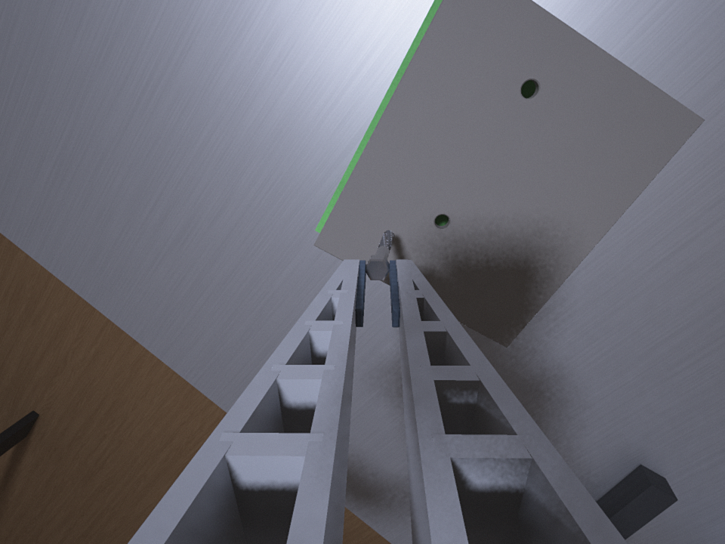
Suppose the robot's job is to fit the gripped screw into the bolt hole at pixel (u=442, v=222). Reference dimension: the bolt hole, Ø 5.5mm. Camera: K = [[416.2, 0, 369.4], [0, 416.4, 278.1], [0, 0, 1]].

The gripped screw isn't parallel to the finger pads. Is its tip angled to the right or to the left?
right

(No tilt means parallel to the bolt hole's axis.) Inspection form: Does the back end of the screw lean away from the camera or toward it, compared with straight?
The back end leans 3° toward the camera.

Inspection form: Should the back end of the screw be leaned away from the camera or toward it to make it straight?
The back end should be leaned 3° away from the camera.

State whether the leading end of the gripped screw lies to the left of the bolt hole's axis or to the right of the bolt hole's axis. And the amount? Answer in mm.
left, 19.1 mm

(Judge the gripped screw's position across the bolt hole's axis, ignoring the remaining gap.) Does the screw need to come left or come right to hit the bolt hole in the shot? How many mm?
Right, 19.1 mm
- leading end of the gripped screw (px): (388, 235)
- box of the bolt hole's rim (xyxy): [434, 214, 449, 229]
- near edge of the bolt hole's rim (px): (441, 214)
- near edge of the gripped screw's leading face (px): (388, 229)
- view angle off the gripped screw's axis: 18 degrees
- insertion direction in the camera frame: [0.07, -0.43, 0.90]
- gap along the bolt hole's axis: 11.3 mm
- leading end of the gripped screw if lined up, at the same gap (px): (445, 232)
